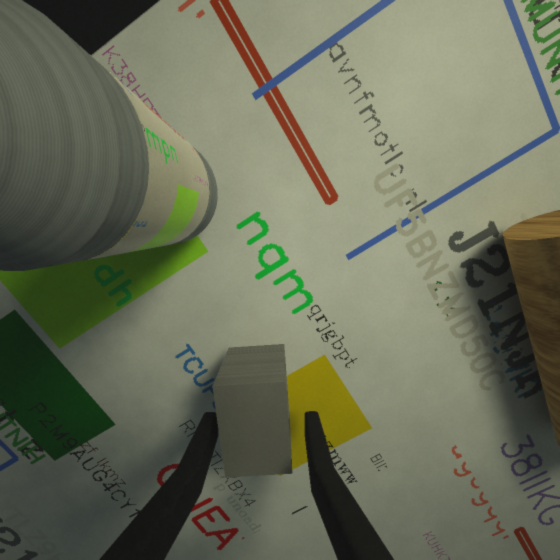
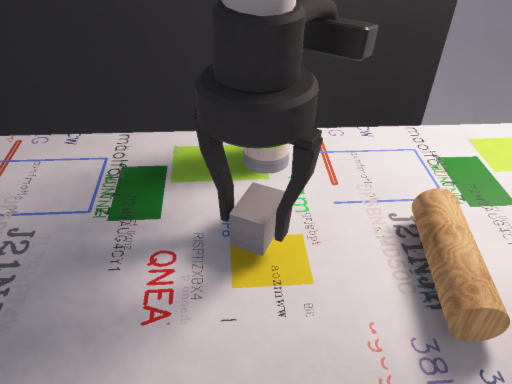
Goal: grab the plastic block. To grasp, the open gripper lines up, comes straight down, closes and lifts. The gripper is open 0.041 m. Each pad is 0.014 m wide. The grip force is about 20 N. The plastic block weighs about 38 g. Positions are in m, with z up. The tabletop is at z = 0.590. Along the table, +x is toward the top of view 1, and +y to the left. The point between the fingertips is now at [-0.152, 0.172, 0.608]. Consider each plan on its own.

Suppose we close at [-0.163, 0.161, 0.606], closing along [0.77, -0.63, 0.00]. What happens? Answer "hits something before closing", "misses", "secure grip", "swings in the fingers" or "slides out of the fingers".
slides out of the fingers

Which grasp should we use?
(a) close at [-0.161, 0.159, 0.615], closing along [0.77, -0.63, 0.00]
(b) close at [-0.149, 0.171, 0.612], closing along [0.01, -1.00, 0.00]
(b)

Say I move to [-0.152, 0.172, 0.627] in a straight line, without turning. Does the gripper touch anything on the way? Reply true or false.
false

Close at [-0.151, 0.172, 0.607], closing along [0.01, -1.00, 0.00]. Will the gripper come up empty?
No.

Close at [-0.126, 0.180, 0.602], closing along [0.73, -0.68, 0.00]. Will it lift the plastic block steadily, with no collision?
No.

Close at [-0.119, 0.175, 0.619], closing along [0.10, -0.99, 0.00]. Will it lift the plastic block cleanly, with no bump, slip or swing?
Yes

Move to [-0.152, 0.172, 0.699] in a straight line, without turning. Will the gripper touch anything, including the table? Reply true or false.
false

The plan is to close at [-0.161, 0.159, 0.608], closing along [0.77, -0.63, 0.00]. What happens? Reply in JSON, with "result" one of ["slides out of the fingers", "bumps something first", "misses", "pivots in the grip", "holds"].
{"result": "slides out of the fingers"}

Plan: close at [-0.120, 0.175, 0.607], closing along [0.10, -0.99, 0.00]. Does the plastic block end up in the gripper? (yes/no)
yes

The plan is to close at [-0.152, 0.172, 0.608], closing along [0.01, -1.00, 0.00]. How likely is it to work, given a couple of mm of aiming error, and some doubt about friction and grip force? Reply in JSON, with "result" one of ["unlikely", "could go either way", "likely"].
{"result": "likely"}

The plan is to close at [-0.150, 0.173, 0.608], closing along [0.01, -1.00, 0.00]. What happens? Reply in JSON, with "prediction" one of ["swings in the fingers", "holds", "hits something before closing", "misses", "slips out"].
{"prediction": "holds"}
